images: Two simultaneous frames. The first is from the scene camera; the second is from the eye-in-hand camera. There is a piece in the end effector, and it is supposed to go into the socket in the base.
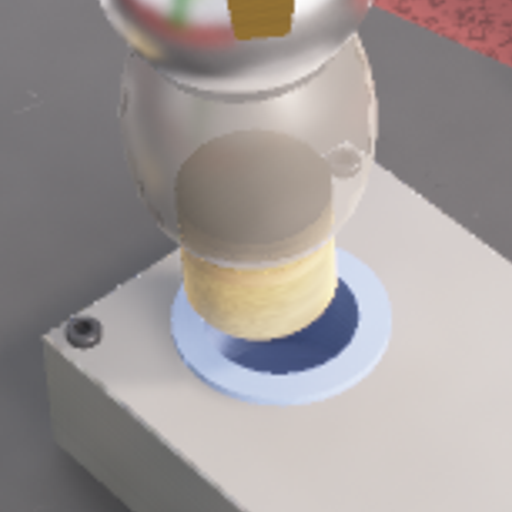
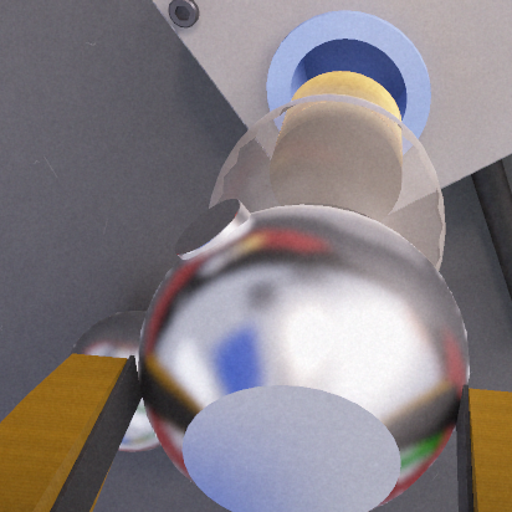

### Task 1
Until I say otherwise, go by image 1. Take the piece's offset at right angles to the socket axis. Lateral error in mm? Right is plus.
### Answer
-3.4 mm
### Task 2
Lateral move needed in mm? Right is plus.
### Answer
3.4 mm
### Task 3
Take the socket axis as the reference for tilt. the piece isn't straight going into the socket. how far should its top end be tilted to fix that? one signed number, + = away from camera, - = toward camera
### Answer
+2°
